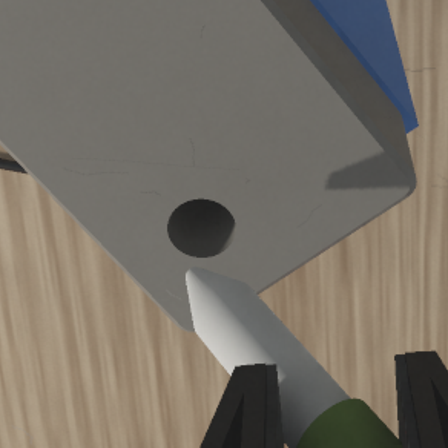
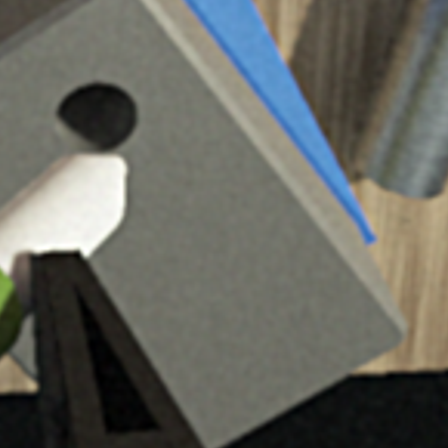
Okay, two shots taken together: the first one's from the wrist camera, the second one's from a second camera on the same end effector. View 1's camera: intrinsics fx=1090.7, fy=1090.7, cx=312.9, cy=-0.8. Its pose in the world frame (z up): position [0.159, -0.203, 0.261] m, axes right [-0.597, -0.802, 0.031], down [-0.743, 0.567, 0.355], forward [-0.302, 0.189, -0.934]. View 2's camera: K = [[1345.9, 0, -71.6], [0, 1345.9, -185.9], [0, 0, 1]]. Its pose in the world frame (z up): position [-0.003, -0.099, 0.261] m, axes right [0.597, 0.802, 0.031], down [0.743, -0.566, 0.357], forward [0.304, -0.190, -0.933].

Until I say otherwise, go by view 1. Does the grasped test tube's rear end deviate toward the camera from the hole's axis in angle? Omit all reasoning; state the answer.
no
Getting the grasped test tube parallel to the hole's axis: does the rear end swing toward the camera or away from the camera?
toward
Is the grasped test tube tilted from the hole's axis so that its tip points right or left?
left
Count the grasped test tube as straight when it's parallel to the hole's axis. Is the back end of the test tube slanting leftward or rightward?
It slants rightward.
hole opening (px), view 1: x=201, y=228
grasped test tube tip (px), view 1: x=192, y=273
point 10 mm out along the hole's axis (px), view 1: x=197, y=266
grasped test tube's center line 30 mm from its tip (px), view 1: x=310, y=411
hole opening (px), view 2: x=96, y=118
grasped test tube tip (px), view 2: x=115, y=165
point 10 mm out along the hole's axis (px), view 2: x=108, y=164
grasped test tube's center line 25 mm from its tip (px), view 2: x=17, y=258
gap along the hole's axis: 11.0 mm
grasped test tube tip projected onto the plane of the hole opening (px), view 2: x=101, y=114
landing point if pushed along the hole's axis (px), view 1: x=197, y=232
